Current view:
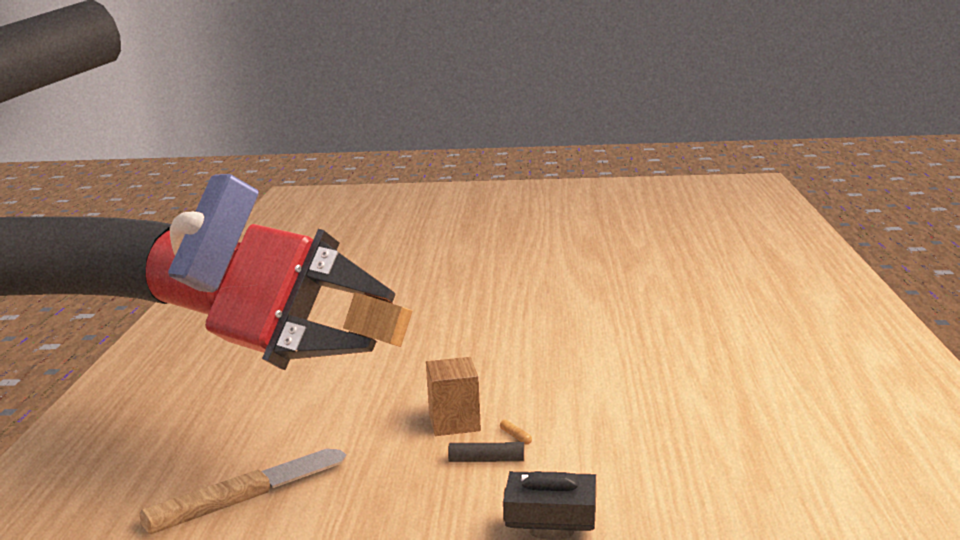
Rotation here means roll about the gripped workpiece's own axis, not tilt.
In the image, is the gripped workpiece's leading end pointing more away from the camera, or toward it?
toward
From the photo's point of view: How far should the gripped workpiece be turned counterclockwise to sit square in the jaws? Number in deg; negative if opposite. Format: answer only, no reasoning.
-11
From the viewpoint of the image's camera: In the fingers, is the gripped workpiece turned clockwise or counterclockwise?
counterclockwise
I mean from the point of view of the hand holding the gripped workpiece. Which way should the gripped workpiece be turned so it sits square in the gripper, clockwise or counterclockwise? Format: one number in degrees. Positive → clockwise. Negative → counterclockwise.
-11
